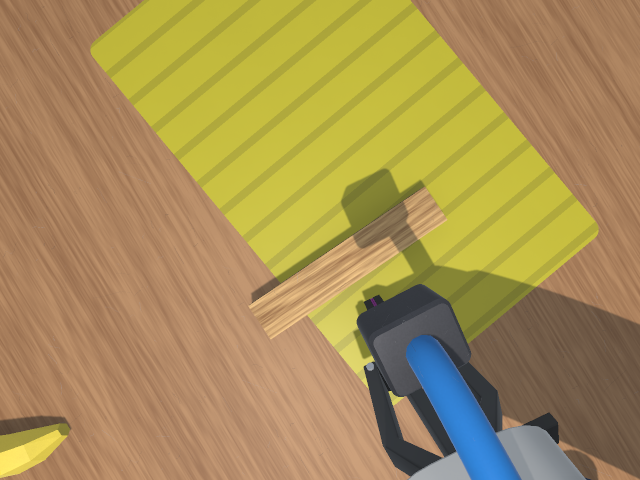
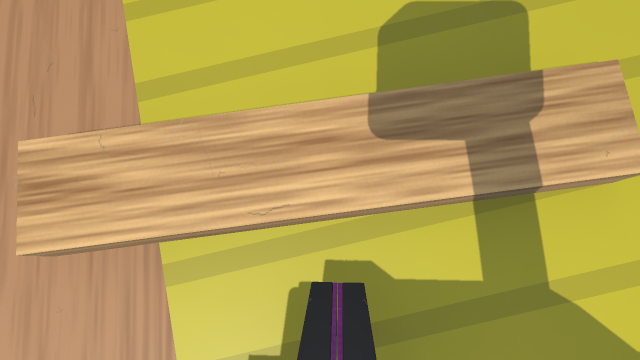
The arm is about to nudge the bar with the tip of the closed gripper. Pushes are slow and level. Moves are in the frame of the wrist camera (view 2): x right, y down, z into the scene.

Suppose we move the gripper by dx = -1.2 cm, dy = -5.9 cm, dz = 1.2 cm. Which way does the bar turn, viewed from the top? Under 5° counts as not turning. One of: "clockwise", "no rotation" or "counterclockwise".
clockwise

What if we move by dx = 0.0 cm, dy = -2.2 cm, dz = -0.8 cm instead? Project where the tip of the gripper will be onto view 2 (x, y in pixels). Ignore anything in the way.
(338, 233)
